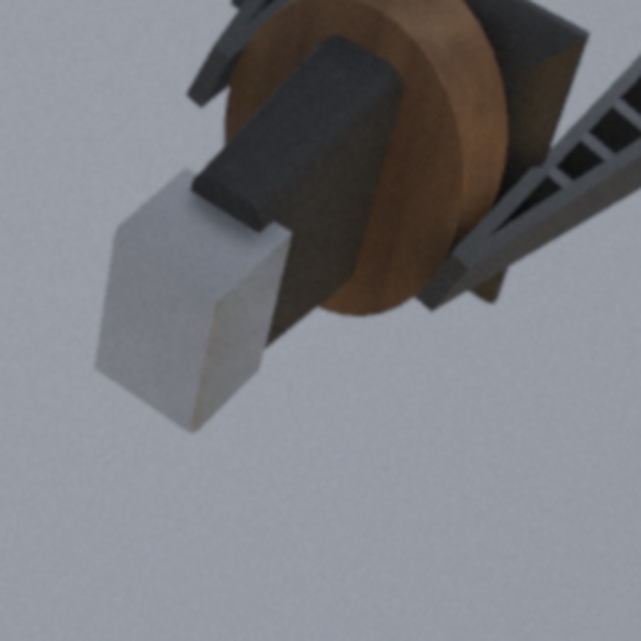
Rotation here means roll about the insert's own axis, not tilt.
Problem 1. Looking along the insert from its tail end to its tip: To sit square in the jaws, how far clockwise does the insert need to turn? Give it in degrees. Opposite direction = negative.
-15
